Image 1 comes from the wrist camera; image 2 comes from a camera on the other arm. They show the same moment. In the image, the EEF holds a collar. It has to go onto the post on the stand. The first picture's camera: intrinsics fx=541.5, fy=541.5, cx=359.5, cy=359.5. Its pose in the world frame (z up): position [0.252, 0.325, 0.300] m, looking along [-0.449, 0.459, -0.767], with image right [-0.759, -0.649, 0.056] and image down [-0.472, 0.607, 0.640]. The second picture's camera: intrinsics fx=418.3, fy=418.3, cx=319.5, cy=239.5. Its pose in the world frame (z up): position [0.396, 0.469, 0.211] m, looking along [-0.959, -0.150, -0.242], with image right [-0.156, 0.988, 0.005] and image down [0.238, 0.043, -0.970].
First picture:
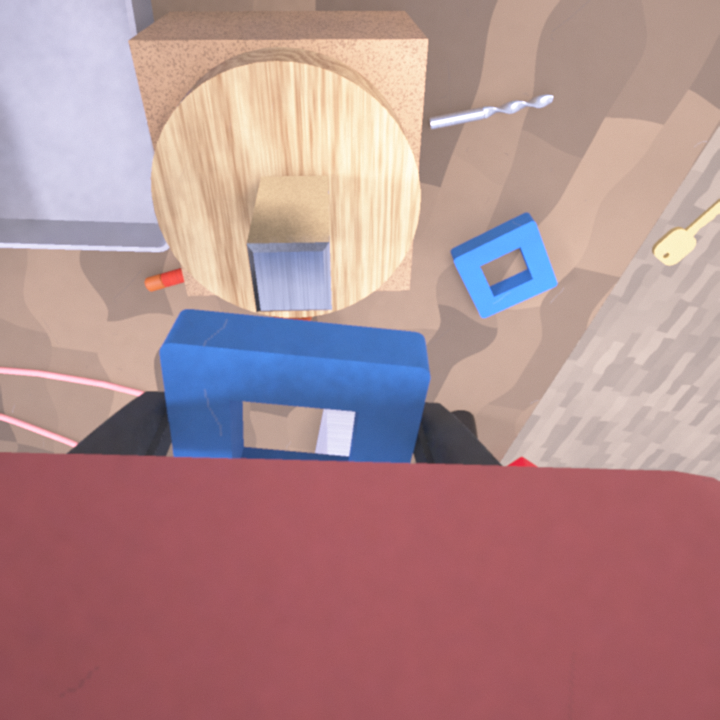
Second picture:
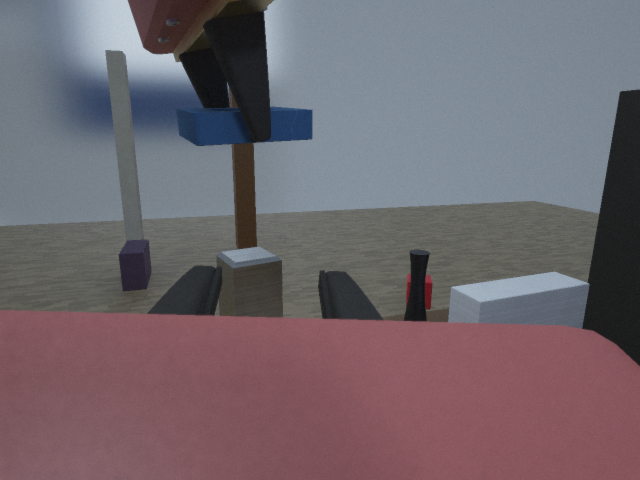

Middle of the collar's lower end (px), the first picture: (298, 412)
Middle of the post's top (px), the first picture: (291, 281)
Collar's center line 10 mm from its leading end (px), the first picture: (293, 442)
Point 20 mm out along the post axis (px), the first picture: (288, 319)
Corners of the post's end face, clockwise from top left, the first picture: (253, 252), (323, 251), (325, 308), (261, 310)
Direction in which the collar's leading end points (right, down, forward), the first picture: [0.02, -0.59, 0.81]
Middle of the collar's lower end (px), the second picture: (242, 137)
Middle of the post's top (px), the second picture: (248, 253)
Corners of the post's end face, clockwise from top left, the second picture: (221, 251), (259, 246), (276, 256), (235, 262)
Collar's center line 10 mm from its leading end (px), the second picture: (241, 115)
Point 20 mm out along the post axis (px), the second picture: (246, 214)
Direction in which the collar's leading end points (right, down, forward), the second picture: [0.01, 0.94, 0.33]
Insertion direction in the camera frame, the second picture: [0.00, 0.97, 0.24]
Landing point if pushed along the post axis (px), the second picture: (247, 251)
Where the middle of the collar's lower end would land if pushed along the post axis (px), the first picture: (304, 284)
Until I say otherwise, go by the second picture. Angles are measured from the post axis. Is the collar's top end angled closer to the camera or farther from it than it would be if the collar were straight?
It's angled closer to the camera.
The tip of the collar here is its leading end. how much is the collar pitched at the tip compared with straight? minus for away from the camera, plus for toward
-5.3°
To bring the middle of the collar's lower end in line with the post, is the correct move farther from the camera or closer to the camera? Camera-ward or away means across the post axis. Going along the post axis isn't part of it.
Closer
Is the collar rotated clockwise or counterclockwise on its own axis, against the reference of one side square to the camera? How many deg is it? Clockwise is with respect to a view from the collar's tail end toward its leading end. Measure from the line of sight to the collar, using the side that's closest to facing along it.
Counterclockwise, 15.0°
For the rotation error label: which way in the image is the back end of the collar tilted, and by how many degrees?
Left, 1.7°
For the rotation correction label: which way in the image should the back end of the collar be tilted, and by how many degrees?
Right, 1.7°
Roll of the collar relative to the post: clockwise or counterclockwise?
Clockwise
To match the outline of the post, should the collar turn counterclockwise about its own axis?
Yes
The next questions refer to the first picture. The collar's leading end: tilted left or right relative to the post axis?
Right
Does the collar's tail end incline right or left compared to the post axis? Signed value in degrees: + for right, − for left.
-4.7
